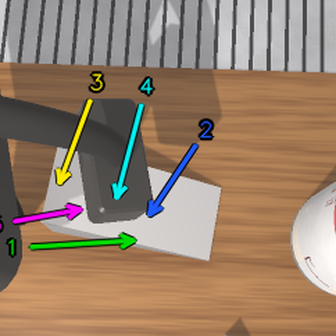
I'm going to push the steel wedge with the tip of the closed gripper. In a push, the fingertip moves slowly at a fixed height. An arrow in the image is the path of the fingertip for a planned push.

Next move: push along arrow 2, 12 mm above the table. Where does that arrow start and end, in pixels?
From (195, 145) to (149, 214)

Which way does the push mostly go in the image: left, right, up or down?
down

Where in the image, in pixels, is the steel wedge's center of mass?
(114, 201)

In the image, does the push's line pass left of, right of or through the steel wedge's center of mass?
Right of it

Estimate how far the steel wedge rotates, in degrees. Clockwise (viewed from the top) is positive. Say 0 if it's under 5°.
32
